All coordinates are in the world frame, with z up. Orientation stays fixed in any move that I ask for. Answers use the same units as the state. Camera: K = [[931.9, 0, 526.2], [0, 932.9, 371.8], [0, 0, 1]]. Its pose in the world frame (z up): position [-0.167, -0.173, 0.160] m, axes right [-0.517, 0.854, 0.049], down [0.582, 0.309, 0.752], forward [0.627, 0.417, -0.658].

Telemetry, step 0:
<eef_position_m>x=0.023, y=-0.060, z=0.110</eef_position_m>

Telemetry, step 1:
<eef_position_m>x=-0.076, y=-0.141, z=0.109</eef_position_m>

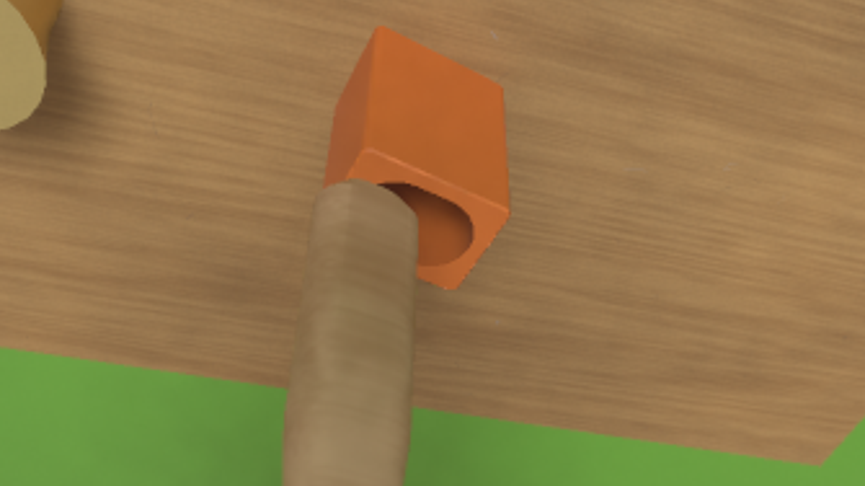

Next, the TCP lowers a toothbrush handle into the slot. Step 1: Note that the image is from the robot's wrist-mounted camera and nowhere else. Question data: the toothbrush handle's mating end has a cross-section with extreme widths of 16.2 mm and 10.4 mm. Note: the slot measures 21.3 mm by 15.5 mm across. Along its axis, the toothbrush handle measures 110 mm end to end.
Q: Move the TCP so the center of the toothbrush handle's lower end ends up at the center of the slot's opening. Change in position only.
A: x=0.007, y=0.011, z=-0.008
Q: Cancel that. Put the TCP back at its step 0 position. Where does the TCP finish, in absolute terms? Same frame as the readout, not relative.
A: x=0.023, y=-0.060, z=0.110
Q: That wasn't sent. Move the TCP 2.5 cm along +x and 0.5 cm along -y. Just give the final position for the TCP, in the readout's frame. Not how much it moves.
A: x=-0.051, y=-0.146, z=0.109
